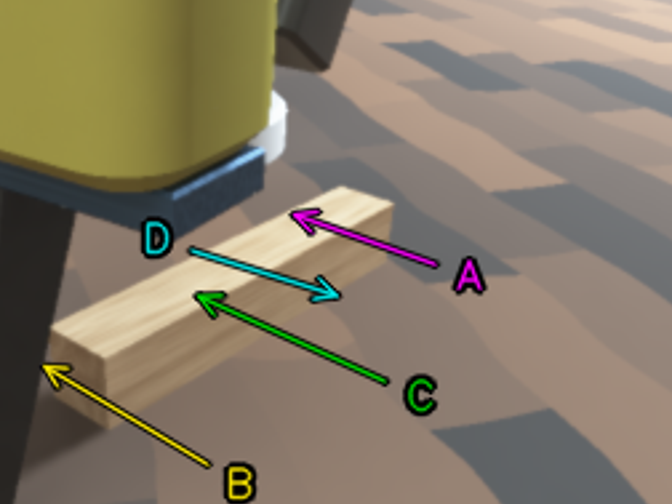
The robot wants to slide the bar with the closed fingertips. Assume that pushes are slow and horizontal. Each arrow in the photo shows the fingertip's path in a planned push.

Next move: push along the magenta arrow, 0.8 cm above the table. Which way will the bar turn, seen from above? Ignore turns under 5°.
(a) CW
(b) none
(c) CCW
c
